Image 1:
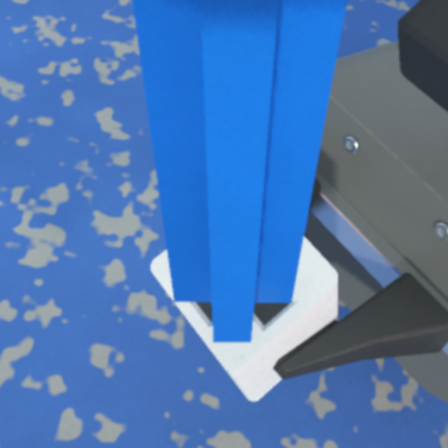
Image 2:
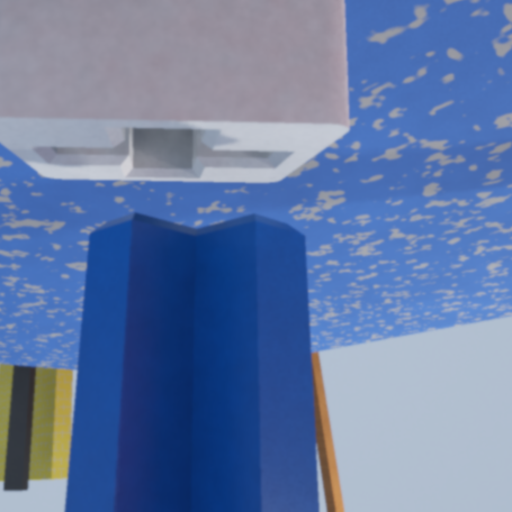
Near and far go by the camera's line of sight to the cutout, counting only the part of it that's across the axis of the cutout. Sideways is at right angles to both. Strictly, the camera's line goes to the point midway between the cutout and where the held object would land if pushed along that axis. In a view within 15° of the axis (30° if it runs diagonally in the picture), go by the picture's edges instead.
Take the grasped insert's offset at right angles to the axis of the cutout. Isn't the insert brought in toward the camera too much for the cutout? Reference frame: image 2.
No

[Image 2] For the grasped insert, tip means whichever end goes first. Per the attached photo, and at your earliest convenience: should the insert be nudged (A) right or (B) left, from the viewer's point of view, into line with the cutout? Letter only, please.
B

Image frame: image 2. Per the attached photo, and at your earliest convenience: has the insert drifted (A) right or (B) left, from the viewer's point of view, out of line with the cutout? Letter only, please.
A

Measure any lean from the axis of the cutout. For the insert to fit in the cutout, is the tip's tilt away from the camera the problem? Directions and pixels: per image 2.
Yes

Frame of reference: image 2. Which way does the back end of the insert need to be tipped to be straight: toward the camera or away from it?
The back end needs to be tipped away from the camera.
